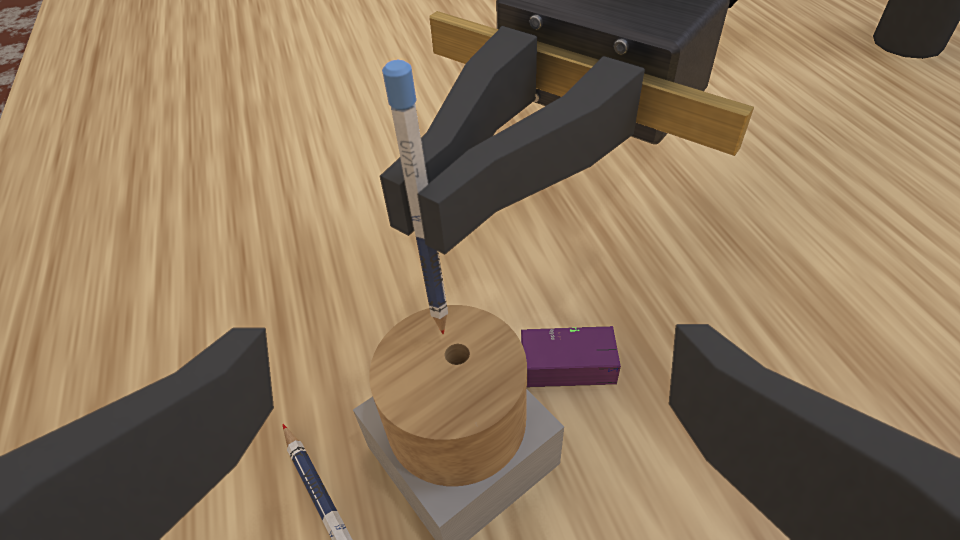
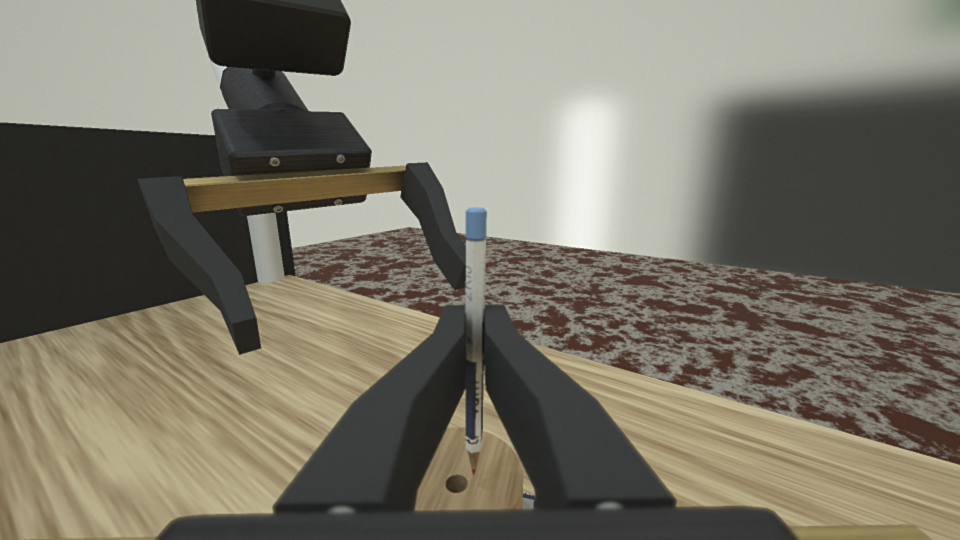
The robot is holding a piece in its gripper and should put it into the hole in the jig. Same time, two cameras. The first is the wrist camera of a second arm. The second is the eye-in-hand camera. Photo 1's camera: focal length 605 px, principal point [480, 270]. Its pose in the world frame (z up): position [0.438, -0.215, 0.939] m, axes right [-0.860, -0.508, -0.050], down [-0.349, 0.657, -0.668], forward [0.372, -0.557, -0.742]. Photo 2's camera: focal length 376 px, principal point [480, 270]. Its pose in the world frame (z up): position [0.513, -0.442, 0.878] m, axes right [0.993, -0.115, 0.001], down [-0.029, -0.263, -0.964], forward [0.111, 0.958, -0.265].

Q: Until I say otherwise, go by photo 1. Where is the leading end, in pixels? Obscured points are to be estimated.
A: [443, 333]
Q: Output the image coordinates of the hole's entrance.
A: [457, 354]
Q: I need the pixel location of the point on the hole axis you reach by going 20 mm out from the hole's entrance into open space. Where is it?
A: [452, 321]
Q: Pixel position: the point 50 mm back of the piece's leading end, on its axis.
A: [426, 236]
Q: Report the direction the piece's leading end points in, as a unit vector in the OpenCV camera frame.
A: [0.06, 0.67, 0.74]
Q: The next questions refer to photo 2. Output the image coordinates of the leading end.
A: [473, 474]
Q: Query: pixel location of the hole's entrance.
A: [456, 483]
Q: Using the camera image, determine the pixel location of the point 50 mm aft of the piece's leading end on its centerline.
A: [474, 363]
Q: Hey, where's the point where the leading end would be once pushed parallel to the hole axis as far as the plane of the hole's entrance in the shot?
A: [473, 486]
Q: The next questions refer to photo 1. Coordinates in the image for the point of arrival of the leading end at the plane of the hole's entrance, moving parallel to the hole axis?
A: [444, 342]
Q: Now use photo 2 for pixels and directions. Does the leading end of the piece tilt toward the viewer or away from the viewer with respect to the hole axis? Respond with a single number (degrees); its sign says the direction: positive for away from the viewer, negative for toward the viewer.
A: 0
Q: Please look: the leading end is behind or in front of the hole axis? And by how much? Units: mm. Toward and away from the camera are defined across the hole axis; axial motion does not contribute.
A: in front, 2 mm
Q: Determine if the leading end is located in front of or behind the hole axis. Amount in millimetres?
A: in front, 2 mm
